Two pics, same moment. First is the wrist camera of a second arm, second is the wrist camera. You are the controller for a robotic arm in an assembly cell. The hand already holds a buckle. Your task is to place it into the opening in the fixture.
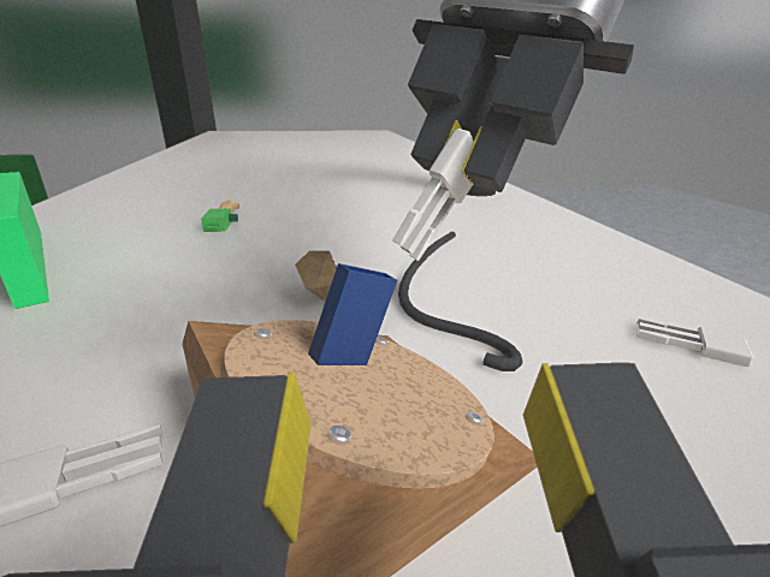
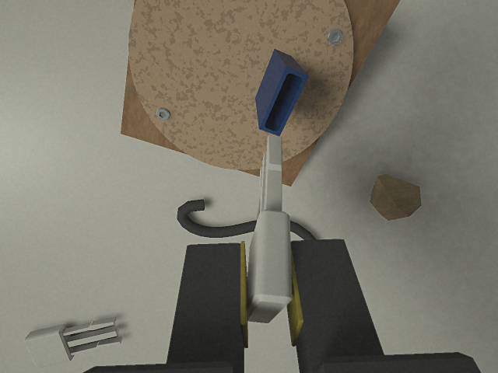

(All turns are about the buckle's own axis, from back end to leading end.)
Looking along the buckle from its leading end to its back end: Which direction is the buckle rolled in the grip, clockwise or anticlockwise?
anticlockwise
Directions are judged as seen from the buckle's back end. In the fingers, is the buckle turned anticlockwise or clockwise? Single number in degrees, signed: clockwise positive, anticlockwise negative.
8
